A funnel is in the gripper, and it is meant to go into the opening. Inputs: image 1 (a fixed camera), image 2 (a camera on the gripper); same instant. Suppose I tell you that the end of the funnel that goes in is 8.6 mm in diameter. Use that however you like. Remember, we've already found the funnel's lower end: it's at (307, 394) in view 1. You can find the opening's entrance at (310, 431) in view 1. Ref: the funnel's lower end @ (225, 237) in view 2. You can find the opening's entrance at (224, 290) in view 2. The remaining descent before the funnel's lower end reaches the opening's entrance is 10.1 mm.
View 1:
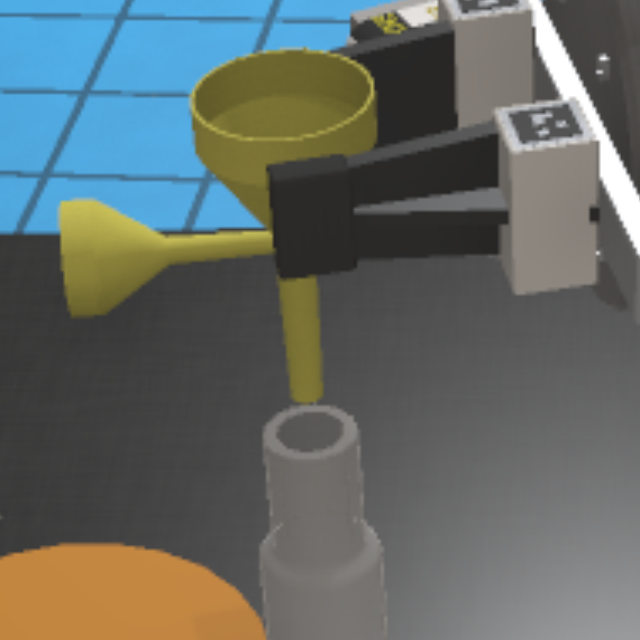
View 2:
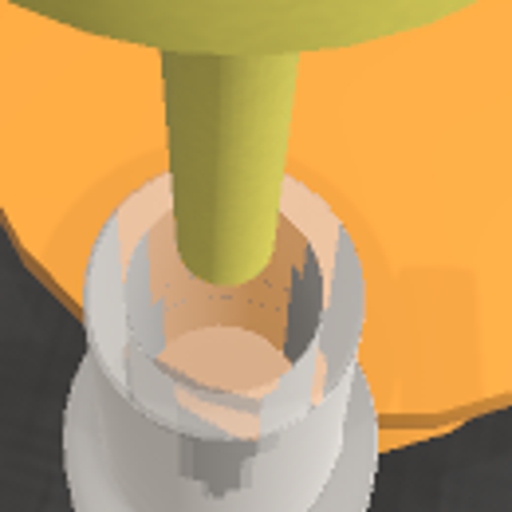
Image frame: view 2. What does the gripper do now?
It's lined up and straight, so slide it straight in.
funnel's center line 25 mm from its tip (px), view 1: (299, 297)
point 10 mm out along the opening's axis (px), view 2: (225, 238)
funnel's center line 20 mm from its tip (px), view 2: (228, 110)
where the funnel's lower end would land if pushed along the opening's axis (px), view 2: (224, 290)
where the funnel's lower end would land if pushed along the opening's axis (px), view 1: (310, 431)
